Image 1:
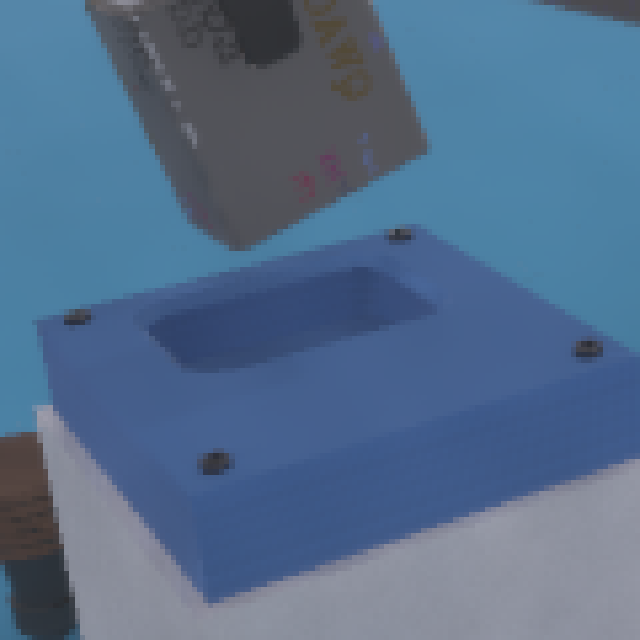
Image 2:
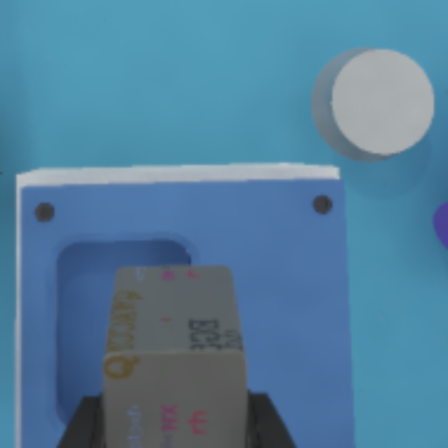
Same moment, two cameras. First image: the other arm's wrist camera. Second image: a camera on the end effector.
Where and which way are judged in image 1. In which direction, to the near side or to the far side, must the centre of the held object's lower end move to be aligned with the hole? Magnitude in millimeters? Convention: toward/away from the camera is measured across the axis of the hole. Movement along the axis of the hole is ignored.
far side, 9 mm
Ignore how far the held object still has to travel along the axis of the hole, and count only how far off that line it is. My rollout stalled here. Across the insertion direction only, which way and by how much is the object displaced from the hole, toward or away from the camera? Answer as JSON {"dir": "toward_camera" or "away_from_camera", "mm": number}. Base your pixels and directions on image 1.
{"dir": "toward_camera", "mm": 9}
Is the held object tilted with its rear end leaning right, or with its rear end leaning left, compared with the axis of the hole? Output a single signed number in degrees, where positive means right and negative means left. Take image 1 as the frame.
-15
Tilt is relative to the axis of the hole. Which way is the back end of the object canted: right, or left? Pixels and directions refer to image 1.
It's canted left.
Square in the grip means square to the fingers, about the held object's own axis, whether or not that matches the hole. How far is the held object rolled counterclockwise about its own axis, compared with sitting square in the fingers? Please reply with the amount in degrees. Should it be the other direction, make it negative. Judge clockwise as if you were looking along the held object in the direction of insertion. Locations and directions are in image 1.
0
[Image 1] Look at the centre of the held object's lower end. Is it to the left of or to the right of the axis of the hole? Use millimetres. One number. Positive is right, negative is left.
5
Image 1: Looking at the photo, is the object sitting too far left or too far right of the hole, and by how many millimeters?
Too far right, 5 mm
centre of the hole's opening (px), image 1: [291, 307]
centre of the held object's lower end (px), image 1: [308, 186]
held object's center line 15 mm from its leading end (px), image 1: [269, 96]
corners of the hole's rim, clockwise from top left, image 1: [135, 311], [368, 251], [450, 304], [201, 373]
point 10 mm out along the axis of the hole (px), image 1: [282, 249]
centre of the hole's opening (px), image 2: [124, 335]
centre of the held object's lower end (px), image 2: [174, 344]
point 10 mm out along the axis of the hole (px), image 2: [124, 344]
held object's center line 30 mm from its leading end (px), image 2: [175, 426]
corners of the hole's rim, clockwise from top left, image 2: [54, 243], [191, 239], [195, 428], [54, 435]
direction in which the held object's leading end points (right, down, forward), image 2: [-0.03, -0.13, 0.99]
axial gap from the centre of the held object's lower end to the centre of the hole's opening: 22 mm
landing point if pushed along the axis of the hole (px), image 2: [168, 324]
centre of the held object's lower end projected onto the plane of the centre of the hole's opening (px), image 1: [327, 323]
